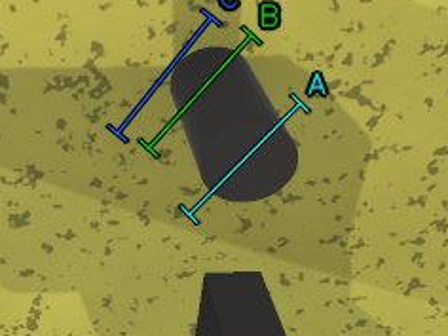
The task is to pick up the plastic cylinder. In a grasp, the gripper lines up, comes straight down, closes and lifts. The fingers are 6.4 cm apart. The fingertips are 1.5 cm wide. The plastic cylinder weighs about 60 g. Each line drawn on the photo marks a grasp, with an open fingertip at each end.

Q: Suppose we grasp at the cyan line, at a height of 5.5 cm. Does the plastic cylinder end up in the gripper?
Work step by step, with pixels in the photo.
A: Open fingertips: (189, 214) and (300, 103)
Way in: clear.
The fingers overlap it by 0.6 cm from their tips.
Width at the pads: 3.6 cm
Once gripped, the pads press on it head-on.
Weight: about 60 g
Center of mass: (228, 119), 0.2 cm horizontally from the middle of where it's gripped
The pads can hold that.
Answer: Yes
